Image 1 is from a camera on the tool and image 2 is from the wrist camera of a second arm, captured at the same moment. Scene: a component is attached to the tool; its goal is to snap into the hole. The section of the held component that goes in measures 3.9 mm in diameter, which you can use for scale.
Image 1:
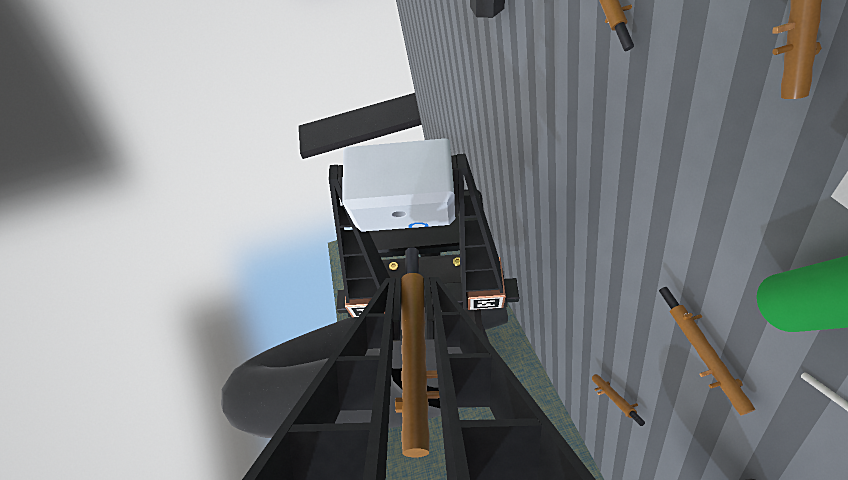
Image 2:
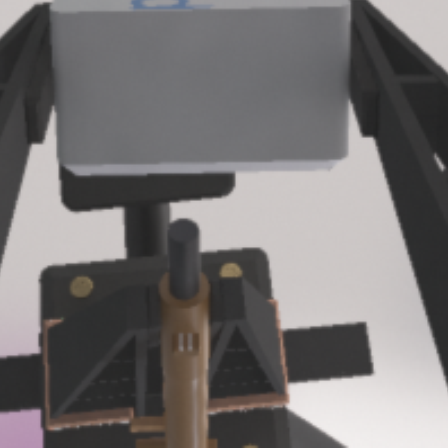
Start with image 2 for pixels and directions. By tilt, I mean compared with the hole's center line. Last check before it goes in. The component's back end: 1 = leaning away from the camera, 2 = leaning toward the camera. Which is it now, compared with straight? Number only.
1
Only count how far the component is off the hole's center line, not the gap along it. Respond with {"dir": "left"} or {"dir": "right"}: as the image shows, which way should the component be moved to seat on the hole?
{"dir": "right"}
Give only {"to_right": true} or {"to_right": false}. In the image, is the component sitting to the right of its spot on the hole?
{"to_right": false}
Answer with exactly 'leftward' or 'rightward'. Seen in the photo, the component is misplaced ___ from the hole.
leftward
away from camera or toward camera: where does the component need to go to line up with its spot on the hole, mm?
away from camera, 3.7 mm
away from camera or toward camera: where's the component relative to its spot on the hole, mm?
toward camera, 3.7 mm
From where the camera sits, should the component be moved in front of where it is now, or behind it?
behind
